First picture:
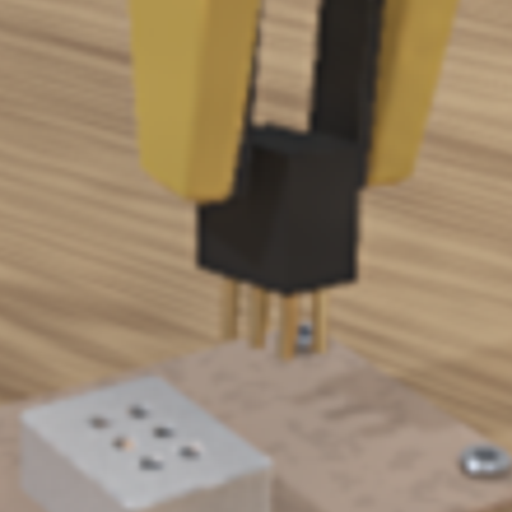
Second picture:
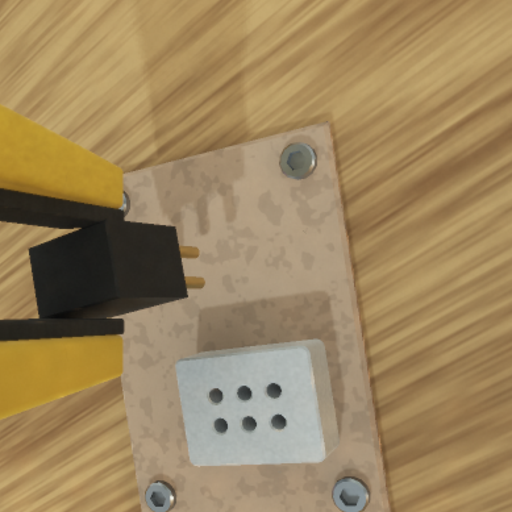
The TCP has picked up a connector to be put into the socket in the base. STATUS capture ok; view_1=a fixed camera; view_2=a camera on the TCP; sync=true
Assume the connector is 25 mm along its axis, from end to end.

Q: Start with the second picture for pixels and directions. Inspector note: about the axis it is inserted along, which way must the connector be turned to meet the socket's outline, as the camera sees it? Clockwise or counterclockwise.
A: clockwise
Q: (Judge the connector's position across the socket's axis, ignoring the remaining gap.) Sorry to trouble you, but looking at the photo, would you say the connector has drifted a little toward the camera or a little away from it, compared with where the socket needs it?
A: away
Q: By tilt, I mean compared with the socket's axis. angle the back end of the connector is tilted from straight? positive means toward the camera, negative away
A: -9°
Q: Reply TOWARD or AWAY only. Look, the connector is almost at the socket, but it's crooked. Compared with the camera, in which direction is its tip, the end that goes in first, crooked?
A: TOWARD
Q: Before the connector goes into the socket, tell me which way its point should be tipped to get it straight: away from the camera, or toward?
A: Away
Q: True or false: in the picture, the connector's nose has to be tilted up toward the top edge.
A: True
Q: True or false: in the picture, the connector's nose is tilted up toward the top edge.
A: False
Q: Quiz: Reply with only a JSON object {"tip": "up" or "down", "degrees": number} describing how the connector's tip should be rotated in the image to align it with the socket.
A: {"tip": "up", "degrees": 6}
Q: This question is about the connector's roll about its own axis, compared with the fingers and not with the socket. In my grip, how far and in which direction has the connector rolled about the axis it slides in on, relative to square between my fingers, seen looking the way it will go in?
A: 12° counterclockwise
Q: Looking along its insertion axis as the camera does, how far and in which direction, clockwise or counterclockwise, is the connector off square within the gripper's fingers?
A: It's 12° counterclockwise off square in the fingers.
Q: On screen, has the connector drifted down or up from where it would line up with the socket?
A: Up
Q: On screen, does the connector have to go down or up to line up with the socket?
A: Down
